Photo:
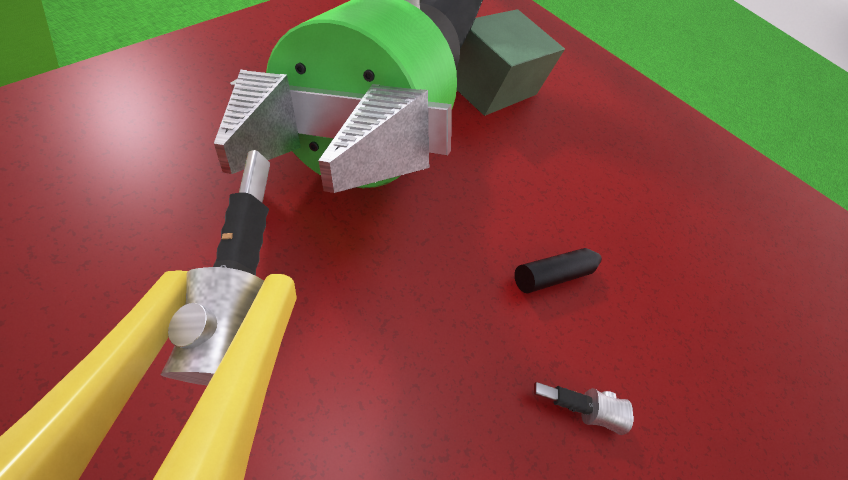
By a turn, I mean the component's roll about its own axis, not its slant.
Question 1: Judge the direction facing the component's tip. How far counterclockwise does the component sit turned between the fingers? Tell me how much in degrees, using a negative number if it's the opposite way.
-17
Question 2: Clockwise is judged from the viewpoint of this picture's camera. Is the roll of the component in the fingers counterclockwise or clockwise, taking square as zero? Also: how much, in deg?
Counterclockwise, 17°
